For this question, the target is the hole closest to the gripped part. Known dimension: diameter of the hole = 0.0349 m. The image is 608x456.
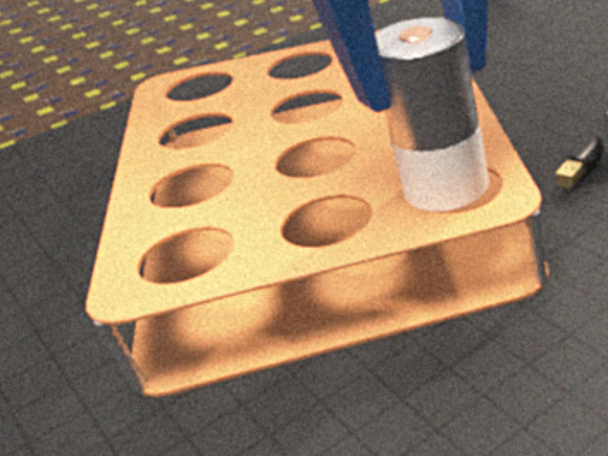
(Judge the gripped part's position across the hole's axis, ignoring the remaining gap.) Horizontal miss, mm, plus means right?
-4.5 mm
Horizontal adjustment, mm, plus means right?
4.5 mm
